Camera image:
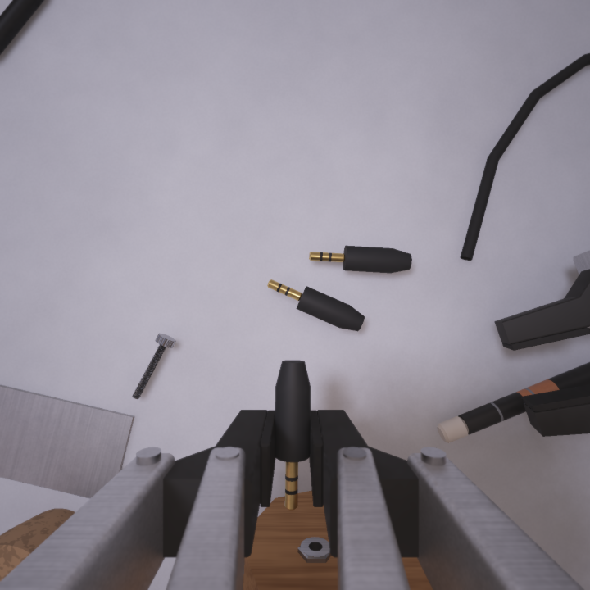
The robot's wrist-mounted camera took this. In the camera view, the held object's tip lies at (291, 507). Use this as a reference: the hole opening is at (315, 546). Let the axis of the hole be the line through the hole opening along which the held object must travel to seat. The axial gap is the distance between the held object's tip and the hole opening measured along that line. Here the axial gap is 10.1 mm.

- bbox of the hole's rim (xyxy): [308, 542, 322, 551]
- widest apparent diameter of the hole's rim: 14 px
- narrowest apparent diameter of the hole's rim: 9 px
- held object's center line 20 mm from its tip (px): (292, 432)
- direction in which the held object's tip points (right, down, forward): [-0.01, 1.00, -0.06]
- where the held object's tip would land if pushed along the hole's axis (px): (291, 546)
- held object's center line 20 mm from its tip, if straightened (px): (291, 432)
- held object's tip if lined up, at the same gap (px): (315, 507)
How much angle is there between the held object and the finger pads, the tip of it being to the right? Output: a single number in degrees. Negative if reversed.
-1
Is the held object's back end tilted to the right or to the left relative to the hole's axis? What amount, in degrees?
1° right
